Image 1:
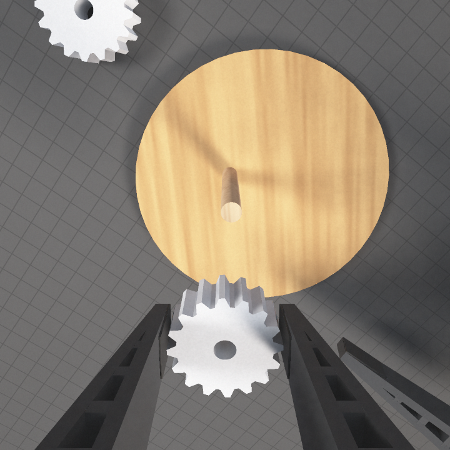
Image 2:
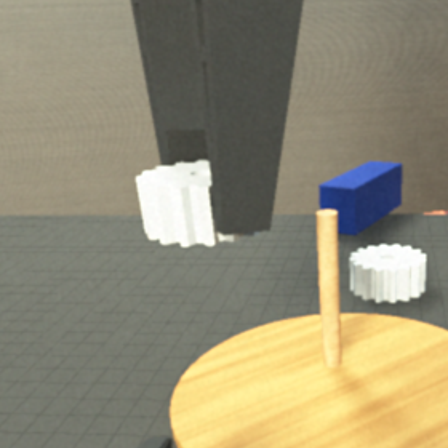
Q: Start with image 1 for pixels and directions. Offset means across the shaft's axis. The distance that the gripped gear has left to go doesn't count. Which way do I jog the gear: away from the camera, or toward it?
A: toward

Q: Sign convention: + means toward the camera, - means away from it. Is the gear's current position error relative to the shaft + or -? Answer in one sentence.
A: The error is -.

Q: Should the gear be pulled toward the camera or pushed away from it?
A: pulled

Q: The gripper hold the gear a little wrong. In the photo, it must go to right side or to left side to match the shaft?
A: Right side

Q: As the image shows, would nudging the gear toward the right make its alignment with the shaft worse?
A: No

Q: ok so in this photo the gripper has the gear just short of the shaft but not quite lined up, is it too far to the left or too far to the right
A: too far to the left
